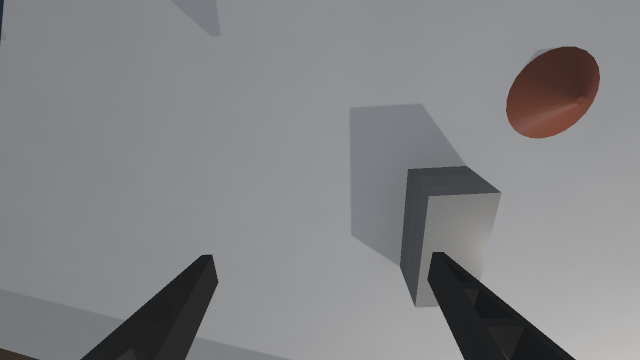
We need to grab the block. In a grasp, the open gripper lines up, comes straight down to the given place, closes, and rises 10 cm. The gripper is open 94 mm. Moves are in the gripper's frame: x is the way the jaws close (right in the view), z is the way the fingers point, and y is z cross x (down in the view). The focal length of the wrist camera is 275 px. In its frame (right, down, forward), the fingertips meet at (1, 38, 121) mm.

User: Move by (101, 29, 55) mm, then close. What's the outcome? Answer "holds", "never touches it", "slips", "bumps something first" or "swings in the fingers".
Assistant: holds

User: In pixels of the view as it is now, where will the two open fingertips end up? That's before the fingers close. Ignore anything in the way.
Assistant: (402, 241) and (545, 239)

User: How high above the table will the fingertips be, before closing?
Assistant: 33 mm

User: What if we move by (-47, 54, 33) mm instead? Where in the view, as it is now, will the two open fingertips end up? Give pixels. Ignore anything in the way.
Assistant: (173, 298) and (322, 297)

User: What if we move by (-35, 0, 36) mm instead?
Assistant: (174, 223) and (343, 221)

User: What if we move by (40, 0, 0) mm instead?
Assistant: (305, 267) and (520, 265)

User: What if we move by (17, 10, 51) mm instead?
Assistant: (273, 222) and (424, 220)

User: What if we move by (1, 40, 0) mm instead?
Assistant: (231, 331) and (419, 328)

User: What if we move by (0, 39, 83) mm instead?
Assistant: (261, 231) and (383, 229)

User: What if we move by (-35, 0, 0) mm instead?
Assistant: (136, 269) and (350, 267)
